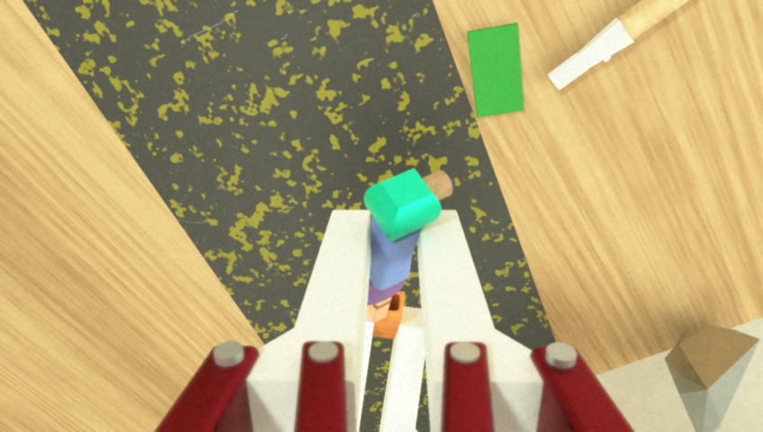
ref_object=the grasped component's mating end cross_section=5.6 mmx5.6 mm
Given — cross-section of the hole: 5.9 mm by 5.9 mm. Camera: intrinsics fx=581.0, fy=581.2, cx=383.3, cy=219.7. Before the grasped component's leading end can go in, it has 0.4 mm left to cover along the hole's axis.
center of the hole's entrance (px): (390, 301)
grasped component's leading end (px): (375, 312)
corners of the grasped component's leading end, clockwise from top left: (363, 309), (378, 301), (387, 316), (372, 323)
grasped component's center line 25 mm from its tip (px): (384, 276)
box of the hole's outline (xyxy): [380, 292, 400, 311]
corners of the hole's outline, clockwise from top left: (382, 292), (400, 294), (399, 311), (380, 309)
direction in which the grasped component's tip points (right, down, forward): [-0.11, 0.54, 0.84]
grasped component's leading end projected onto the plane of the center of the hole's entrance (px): (375, 313)
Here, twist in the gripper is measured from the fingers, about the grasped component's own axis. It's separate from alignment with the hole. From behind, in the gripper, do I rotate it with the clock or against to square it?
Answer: with
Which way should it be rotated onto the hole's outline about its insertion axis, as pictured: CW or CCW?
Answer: CW
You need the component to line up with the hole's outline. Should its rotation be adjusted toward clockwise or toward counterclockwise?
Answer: It should be adjusted toward clockwise.
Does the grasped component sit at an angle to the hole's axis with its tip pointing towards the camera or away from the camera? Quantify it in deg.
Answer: 3 degrees towards
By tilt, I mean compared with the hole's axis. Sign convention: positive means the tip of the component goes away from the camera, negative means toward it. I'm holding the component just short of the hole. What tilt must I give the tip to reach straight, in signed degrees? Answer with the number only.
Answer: 3
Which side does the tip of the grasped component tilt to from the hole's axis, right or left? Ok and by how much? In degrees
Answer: 0 degrees
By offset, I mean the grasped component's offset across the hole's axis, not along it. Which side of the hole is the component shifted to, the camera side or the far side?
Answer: The camera side, 5.0 mm.
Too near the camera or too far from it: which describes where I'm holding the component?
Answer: Too near the camera.
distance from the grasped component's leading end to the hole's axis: 6.2 mm
